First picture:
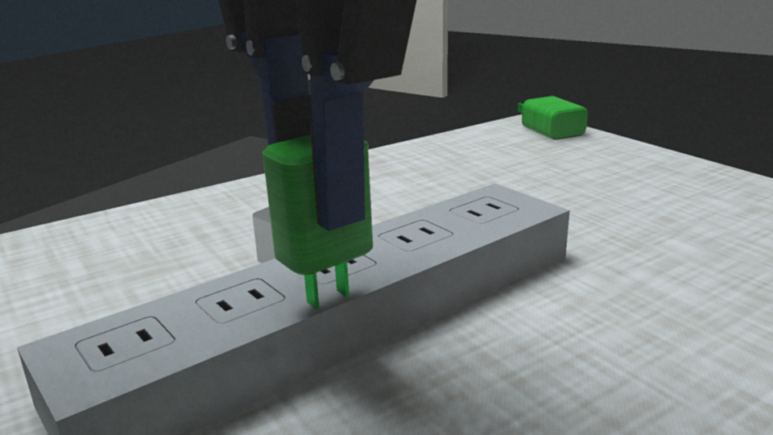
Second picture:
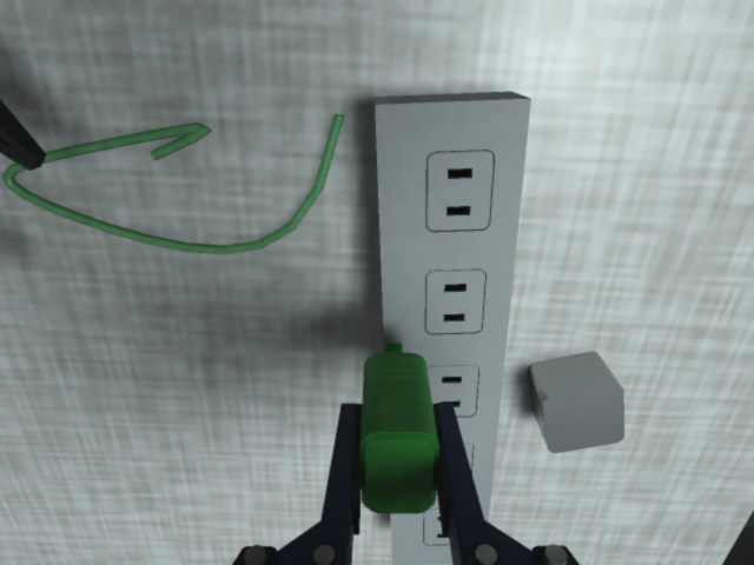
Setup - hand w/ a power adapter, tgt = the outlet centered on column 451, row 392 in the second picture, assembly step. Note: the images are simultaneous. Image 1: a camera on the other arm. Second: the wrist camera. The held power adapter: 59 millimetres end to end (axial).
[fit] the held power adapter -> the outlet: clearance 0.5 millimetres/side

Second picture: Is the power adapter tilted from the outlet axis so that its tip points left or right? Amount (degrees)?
0 deg
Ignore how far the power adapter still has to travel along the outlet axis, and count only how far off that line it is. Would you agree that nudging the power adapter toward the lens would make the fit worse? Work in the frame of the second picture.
Yes
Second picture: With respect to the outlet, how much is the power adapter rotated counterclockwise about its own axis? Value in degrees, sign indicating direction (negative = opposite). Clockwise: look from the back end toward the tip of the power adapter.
-2
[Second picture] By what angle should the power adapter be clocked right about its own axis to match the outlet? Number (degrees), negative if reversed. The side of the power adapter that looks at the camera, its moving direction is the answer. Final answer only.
-2
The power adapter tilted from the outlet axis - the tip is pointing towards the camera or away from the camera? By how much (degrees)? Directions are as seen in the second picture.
1 deg away
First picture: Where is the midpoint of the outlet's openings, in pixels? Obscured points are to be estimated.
(335, 264)
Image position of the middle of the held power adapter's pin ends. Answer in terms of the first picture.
(328, 299)
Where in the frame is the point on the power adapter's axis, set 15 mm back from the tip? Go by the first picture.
(325, 262)
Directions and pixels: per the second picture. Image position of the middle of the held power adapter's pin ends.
(393, 357)
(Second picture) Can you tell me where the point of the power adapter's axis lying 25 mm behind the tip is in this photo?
(395, 399)
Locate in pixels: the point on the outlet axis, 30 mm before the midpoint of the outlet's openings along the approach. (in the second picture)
(462, 447)
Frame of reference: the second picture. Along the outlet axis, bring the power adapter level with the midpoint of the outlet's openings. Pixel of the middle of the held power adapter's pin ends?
(393, 355)
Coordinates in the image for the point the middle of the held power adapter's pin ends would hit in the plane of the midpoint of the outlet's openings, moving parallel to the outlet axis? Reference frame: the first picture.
(328, 303)
